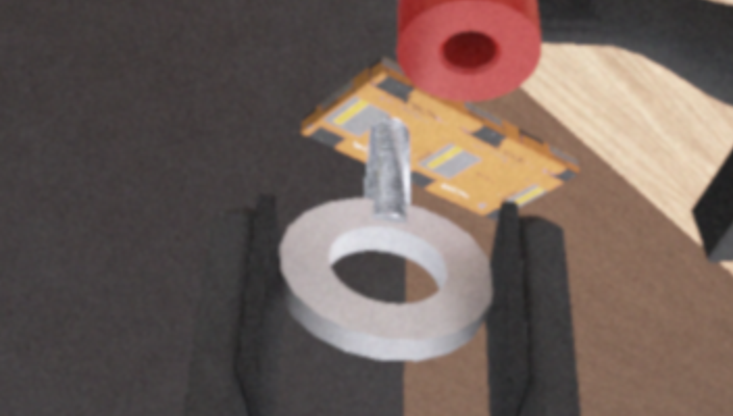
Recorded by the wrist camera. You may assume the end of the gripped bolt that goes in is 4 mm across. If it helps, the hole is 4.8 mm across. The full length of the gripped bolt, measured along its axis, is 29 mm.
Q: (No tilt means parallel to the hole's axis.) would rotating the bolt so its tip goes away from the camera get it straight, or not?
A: no
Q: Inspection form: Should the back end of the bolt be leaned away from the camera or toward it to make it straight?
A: The back end should be leaned 18° away from the camera.
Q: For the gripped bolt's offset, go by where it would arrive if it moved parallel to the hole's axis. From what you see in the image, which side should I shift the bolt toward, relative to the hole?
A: The right
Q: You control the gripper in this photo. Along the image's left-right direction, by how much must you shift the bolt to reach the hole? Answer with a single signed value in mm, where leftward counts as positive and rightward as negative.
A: -7.3 mm
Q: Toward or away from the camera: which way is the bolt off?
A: Away from the camera
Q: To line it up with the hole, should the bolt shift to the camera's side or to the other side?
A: the camera's side
